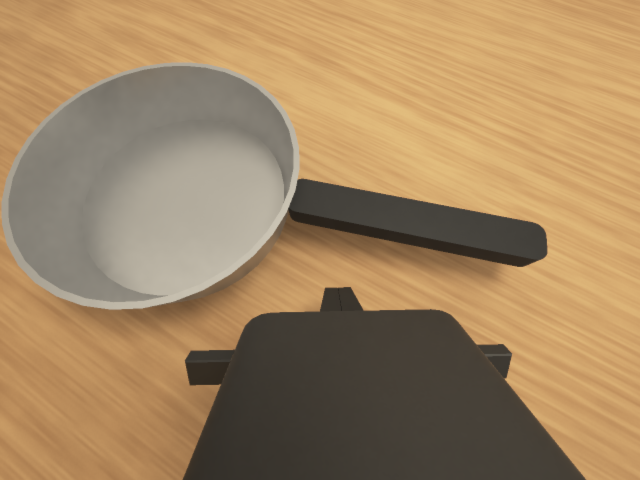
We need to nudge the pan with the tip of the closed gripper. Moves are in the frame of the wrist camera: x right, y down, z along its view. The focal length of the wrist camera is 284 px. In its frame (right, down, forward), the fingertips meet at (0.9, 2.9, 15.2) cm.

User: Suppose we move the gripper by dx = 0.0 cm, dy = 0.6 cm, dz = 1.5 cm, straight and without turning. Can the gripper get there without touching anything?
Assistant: Yes

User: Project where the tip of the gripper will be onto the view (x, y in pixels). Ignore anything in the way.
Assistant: (336, 298)
